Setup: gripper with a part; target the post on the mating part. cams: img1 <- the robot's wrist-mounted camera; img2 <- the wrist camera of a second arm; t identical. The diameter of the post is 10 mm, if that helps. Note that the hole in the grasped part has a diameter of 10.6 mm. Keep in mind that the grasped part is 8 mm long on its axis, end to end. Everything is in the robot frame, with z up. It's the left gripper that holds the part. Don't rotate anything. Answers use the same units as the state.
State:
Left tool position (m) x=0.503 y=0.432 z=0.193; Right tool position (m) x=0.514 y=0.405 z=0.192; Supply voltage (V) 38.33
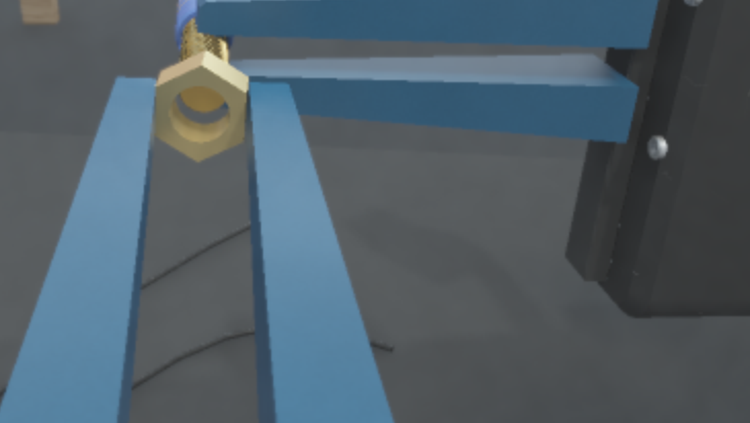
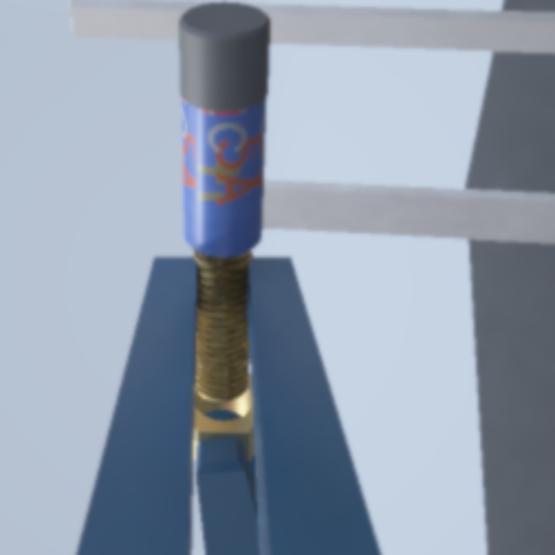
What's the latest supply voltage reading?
38.33 V
